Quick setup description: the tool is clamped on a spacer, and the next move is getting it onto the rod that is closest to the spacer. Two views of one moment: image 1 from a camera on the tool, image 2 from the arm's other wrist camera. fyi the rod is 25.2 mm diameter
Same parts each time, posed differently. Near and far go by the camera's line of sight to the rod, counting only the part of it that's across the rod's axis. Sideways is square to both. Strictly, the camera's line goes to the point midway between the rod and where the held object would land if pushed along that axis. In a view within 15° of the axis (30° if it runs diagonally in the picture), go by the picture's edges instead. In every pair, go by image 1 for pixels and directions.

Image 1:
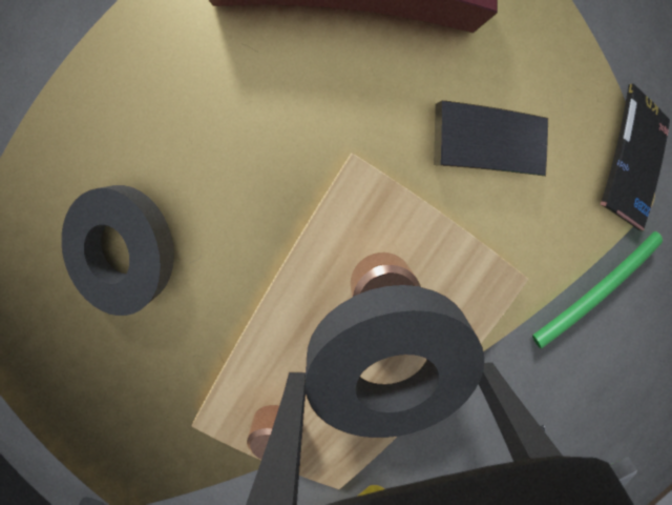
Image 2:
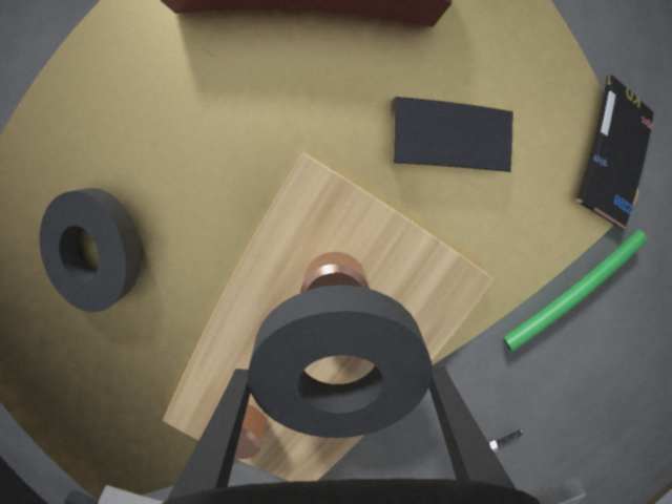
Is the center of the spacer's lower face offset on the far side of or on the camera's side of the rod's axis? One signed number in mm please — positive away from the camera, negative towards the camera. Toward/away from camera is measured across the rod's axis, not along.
19.3
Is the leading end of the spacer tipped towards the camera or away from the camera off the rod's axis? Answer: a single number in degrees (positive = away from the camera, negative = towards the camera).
-9.1
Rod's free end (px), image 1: (388, 301)
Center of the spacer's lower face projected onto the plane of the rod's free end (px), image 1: (388, 350)
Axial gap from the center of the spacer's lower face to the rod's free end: 4.9 mm

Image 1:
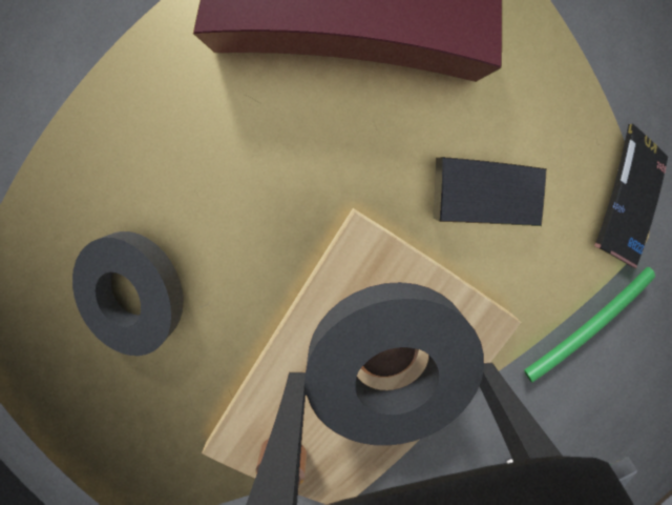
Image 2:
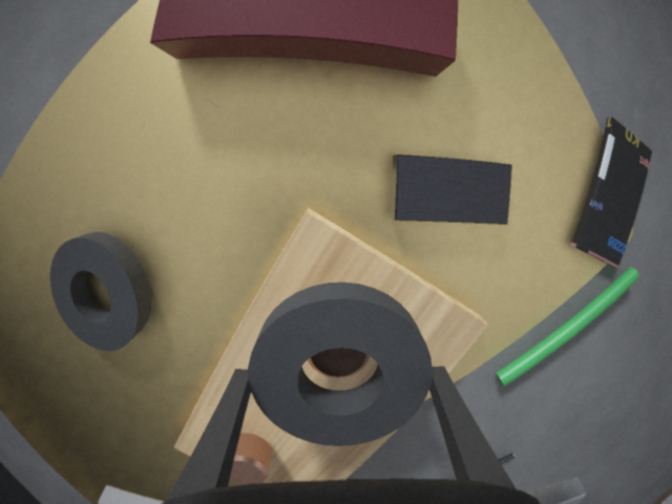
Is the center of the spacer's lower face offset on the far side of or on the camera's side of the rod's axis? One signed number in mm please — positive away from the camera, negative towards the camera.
-0.5
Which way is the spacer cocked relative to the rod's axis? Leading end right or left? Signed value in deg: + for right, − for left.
0.0
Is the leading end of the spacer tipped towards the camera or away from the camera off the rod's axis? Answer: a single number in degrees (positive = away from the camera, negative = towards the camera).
-0.2
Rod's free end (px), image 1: (387, 353)
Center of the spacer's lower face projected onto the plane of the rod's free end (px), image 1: (389, 352)
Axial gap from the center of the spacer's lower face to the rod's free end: 5.4 mm

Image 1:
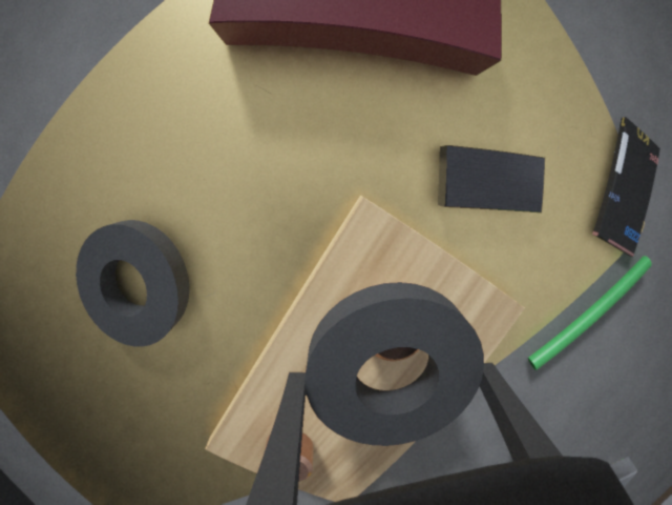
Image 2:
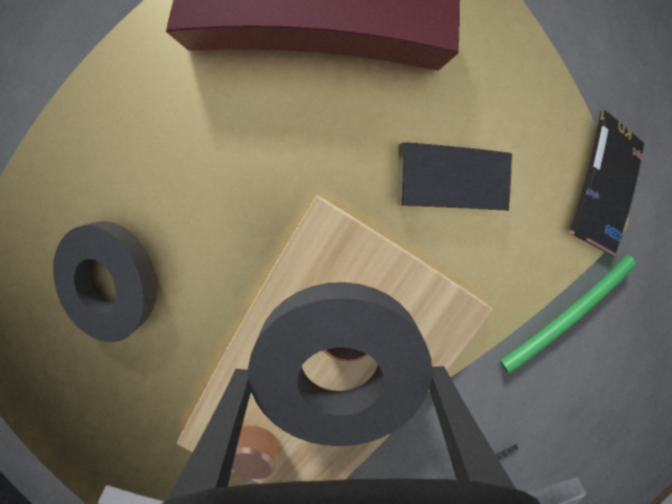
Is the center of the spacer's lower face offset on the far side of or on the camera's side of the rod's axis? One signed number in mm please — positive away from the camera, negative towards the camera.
3.7
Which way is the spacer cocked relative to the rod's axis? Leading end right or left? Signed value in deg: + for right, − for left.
1.6
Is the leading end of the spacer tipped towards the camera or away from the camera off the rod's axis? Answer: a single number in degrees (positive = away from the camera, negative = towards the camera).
-0.8
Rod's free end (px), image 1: (398, 335)
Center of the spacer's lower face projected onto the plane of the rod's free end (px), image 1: (387, 348)
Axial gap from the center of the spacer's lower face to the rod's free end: 8.5 mm
